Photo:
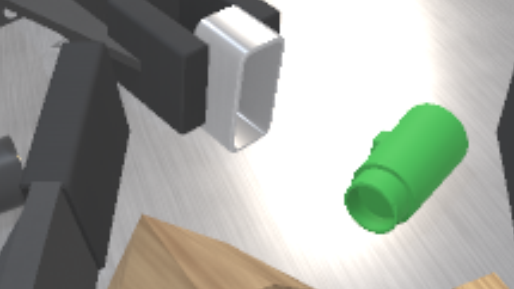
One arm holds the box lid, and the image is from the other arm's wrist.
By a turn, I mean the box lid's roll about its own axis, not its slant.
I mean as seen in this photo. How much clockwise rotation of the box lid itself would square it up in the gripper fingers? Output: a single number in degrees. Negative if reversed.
-1
